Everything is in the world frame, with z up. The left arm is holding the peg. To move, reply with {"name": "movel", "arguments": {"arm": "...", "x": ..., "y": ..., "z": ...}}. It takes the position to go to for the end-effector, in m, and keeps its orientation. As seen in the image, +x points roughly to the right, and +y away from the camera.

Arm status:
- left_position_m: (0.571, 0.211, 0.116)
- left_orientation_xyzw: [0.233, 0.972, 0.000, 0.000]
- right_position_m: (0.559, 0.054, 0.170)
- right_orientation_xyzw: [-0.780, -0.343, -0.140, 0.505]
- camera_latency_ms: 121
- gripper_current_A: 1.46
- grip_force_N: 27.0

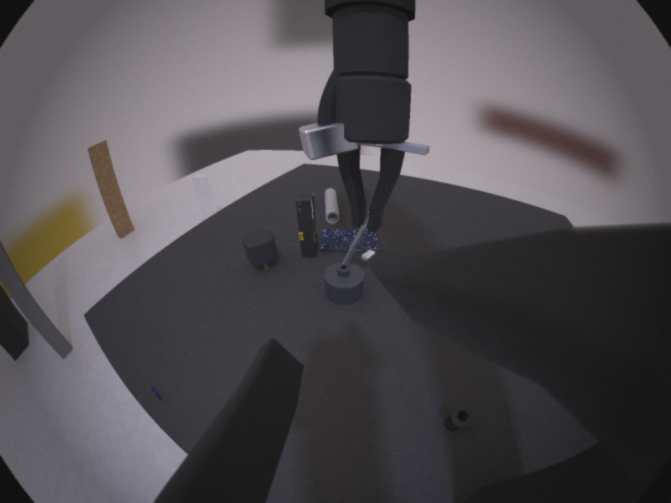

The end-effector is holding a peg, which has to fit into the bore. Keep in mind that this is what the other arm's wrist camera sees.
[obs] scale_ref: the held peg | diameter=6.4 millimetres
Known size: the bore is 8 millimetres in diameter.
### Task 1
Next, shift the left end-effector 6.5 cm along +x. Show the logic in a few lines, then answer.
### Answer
Now at (0.571, 0.211, 0.116)
Move by (0.065, 0.000, 0.000)
x: 0.571 + 0.065 = 0.636
y: 0.211 + 0.000 = 0.211
z: 0.116 + 0.000 = 0.116
=> {"name": "movel", "arguments": {"arm": "left", "x": 0.636, "y": 0.211, "z": 0.116}}
